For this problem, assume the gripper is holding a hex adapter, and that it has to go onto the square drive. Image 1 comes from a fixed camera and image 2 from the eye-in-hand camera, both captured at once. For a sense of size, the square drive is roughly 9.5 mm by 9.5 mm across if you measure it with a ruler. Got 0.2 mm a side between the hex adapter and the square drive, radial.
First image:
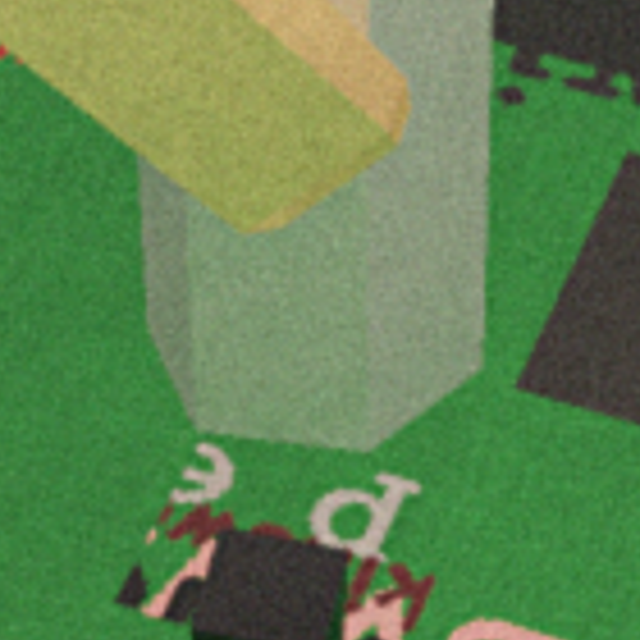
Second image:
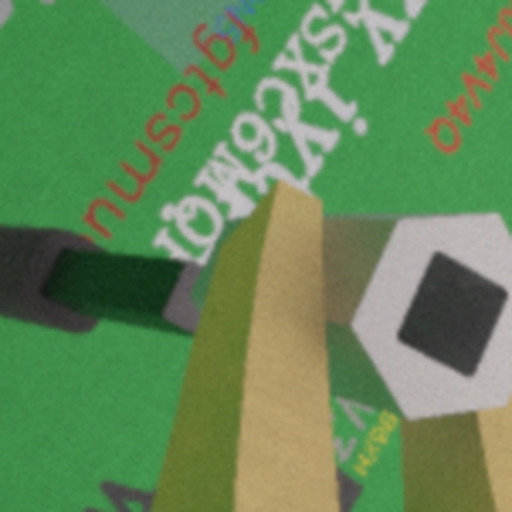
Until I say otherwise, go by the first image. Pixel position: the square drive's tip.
(269, 588)
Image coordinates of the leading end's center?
(313, 352)
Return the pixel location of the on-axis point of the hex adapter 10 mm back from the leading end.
(311, 228)
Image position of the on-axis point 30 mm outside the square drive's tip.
(272, 293)
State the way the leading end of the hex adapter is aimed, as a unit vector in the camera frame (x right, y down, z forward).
[0.07, 0.76, 0.65]
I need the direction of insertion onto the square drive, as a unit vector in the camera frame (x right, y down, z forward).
[0.05, 0.64, 0.77]
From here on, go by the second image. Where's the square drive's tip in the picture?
(201, 300)
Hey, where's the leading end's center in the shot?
(269, 288)
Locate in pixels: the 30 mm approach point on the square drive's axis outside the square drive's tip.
(312, 317)
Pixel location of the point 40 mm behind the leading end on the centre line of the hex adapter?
(410, 308)
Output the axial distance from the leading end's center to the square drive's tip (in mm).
22.0 mm
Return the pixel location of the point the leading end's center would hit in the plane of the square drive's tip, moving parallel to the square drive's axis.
(192, 279)
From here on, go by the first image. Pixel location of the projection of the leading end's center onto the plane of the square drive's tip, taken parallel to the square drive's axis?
(307, 562)
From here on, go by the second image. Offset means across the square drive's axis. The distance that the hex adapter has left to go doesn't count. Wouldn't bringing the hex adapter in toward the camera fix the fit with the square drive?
No
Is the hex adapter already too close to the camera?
Yes
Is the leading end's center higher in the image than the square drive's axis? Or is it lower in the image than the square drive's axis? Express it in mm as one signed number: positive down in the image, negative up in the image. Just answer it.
-2.9
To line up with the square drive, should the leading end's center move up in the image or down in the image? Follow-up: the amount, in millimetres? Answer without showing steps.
Down, 2.9 mm
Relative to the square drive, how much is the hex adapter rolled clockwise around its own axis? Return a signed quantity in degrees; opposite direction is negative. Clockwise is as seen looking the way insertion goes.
0
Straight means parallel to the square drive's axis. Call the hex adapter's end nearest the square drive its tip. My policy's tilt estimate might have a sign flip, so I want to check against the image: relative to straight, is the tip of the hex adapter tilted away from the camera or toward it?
The tip is tilted away from the camera.
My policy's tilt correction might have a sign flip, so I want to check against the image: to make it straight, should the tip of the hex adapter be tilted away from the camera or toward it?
The tip should be tilted toward the camera.
